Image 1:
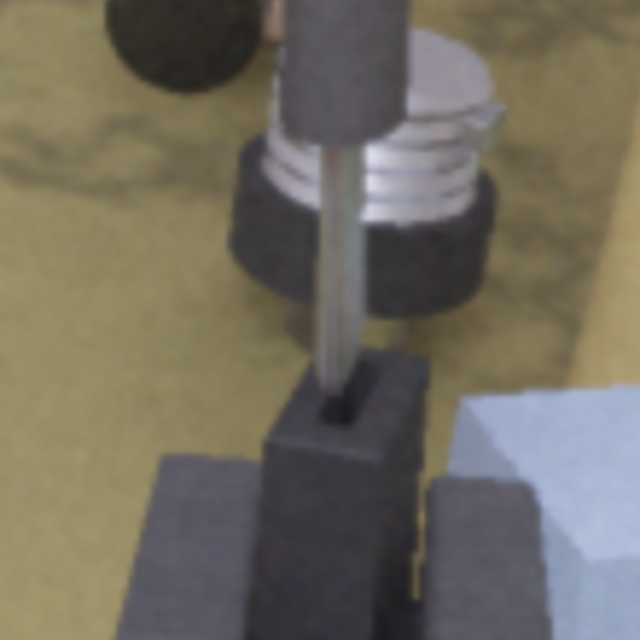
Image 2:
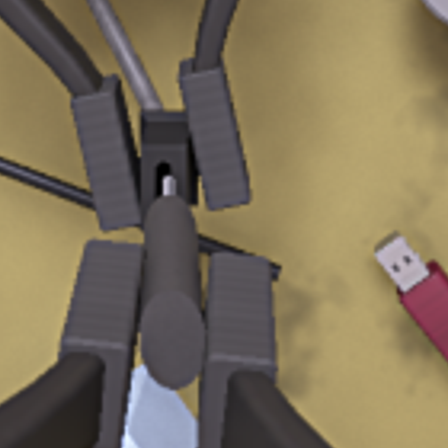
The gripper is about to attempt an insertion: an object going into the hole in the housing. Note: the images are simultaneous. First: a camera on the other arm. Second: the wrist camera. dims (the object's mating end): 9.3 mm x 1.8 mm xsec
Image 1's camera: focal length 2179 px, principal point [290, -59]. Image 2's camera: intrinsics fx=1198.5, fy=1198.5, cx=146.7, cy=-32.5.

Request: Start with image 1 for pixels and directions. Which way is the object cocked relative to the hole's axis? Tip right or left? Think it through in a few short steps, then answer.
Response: Tip at [339, 372]
20 mm back along its center line: [344, 112]
If it were straight, that would be at [354, 115]
The difference has a component of 10.4 px left
At about 14.28 px/mm, that's 10.4 / 14.28 = 0.7 mm
Its back end leans asin(0.7 / 20) = 2° that way, so its tip points right
Answer: right
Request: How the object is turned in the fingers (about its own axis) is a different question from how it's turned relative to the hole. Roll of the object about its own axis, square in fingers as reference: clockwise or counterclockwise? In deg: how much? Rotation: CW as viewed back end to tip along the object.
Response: counterclockwise, 9°
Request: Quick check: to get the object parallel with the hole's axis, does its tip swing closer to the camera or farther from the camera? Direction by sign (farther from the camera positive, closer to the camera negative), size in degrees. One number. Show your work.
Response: If it were straight, the object would be seen about 62° from end-on
It's seen about 64° from end-on
Its back end leans 64 - 62 = 2° farther from the camera, so its tip points closer to the camera
Answer: +2
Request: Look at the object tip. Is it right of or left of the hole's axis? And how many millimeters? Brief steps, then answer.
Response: Tip at [339, 372], hole at [350, 393]
Gap along the axis ≈ 0.8 mm
Pushed straight in, it lands at [339, 383]
Its miss has a component of 12.3 px left
Scale that way ≈ 13.83 px/mm
Offset = 12.3 / 13.83 = 0.9 mm
Answer: left, 0.9 mm
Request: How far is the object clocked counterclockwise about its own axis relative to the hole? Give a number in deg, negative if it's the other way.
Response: +3
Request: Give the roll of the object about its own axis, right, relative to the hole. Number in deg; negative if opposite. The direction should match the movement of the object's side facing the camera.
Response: +3
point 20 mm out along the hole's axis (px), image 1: [366, 134]
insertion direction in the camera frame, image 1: [-0.05, 0.96, 0.29]
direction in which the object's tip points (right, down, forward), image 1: [-0.01, 0.97, 0.26]
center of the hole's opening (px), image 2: [163, 190]
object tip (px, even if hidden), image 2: [170, 198]
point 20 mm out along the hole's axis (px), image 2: [158, 223]
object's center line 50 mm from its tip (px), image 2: [171, 306]
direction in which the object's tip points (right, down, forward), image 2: [0.01, -0.11, 0.99]
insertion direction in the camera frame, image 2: [0.06, -0.09, 0.99]
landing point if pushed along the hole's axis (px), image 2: [170, 196]
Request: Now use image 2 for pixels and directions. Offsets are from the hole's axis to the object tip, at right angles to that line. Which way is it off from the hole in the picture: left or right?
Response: Right
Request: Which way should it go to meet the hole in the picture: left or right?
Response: Left
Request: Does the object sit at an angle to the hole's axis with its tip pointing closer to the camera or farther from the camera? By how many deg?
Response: closer, 1°
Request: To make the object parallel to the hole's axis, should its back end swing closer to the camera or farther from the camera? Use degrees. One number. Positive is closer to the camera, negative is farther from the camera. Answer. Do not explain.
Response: +1
